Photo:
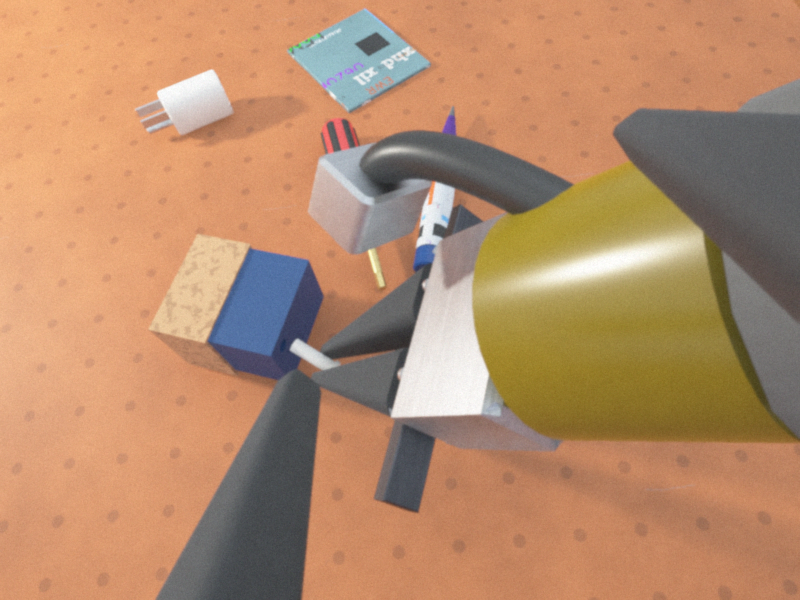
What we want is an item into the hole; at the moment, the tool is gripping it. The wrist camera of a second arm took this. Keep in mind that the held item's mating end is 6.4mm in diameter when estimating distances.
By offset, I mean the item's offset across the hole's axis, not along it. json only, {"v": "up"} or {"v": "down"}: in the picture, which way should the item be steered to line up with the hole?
{"v": "down"}

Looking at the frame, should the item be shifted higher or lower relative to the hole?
Lower

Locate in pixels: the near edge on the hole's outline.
(280, 345)

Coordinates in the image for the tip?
(294, 344)

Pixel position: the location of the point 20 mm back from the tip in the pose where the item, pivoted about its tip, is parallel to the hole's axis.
(333, 353)

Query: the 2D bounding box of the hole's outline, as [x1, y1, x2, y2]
[280, 338, 286, 352]

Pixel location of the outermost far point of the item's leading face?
(295, 344)

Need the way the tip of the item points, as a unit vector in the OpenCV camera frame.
[-0.86, -0.51, 0.09]

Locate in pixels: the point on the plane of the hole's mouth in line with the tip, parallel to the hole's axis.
(281, 341)

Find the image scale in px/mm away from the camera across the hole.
0.8

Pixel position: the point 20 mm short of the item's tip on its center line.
(329, 366)

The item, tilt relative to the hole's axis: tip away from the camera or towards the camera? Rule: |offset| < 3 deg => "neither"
towards

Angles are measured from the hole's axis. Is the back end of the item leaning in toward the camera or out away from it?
away

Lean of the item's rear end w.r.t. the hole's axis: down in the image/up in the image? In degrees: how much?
down, 18 deg

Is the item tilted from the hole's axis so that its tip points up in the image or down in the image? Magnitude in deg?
up, 18 deg

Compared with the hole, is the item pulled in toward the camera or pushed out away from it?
Pulled in

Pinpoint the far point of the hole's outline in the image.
(285, 346)

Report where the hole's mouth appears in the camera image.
(283, 345)

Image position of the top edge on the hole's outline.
(284, 338)
